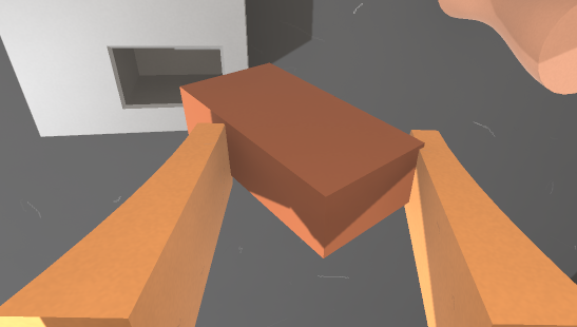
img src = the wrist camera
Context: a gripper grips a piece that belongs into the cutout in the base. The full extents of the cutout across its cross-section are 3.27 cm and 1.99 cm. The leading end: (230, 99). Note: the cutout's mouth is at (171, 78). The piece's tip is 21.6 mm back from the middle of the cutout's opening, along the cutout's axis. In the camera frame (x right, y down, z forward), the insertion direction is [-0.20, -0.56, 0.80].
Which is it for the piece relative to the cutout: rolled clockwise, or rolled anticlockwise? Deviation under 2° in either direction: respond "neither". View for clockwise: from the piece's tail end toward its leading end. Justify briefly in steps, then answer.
Across its leading end, its midline runs from (184, 113) to (270, 86)
Matched to the cutout, that would run from (184, 111) to (270, 87)
So it's rolled about 1° anticlockwise
=> neither

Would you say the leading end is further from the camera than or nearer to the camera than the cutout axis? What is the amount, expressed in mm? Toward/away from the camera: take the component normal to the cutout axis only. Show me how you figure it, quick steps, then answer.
Leading end at (230, 99), cutout at (171, 78)
Gap along the axis ≈ 21.6 mm
Pushed straight in, it lands at (230, 70)
Its miss has a component of 19.2 px nearer to the camera
Scale that way ≈ 2.75 px/mm
Offset = 19.2 / 2.75 = 7.0 mm
=> nearer, 7.0 mm

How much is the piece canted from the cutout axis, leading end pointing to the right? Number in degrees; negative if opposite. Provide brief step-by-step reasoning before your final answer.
Leading end at (230, 99)
50 mm back along its center line: (347, 178)
If it were straight, that would be at (229, 214)
The difference has a component of 113.0 px to the right
At about 4.66 px/mm, that's 113.0 / 4.66 = 24.2 mm
Its tail end leans asin(24.2 / 50) = 29° that way, so its leading end points to the left
=> -29

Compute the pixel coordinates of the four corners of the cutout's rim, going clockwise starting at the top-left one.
(111, 49), (219, 48), (224, 103), (125, 106)

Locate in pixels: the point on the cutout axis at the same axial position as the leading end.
(162, 108)
